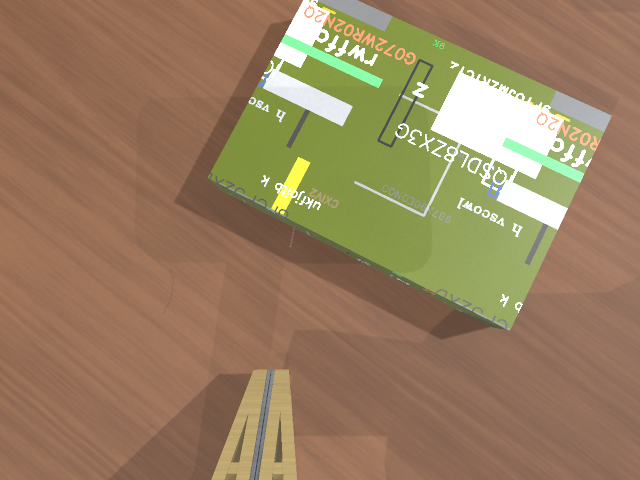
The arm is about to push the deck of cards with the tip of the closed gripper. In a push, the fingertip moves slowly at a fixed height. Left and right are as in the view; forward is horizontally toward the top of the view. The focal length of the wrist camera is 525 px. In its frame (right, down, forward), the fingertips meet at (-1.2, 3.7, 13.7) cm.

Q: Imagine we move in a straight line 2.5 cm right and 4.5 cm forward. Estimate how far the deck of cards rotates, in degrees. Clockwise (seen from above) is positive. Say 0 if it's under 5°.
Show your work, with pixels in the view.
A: The push goes from (272, 383) to (368, 210).
In the view, it goes mostly up.
The center of mass is at (403, 156).
The push's line passes through the center of mass.
Pushing up, through the center of mass, slides it with almost no turn.
Answer: 0
